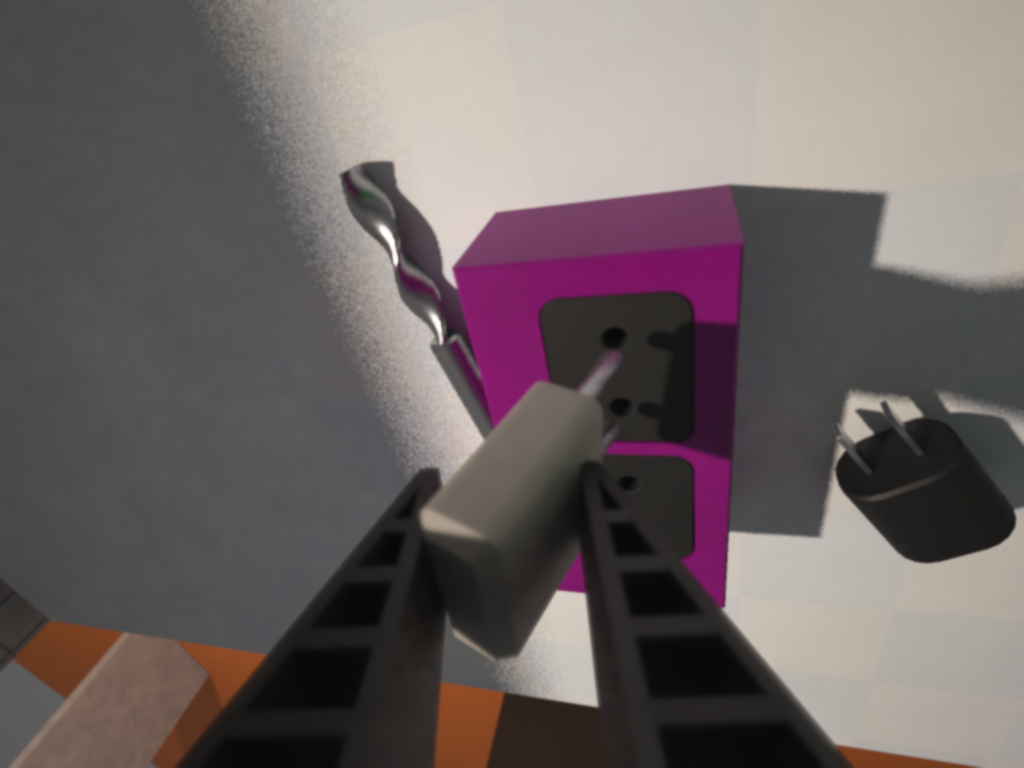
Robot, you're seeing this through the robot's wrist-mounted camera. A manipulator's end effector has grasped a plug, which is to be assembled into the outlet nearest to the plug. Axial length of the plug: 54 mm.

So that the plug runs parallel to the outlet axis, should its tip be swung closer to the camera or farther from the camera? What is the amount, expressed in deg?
5° farther
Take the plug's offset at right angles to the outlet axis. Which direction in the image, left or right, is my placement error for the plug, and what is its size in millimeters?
Left, 0.6 mm
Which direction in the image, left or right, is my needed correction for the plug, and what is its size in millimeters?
Right, 0.6 mm
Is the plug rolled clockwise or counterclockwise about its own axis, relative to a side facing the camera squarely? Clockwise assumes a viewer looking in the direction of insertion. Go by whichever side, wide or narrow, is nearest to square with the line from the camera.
Counterclockwise
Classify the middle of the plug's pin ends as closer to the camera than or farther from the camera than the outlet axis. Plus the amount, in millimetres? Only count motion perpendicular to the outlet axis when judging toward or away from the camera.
1.2 mm closer
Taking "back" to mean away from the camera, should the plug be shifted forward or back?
back
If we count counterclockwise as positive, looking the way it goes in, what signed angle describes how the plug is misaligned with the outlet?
-7°
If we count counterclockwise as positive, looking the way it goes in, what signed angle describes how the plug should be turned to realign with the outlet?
7°
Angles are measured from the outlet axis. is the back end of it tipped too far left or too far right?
left
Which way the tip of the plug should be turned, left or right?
It should be turned to the left.
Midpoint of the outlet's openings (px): [618, 375]
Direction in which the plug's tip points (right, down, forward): [0.53, -0.57, 0.63]
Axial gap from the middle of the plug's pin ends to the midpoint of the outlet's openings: 8.7 mm
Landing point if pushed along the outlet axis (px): [616, 370]
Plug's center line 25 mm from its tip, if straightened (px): [599, 478]
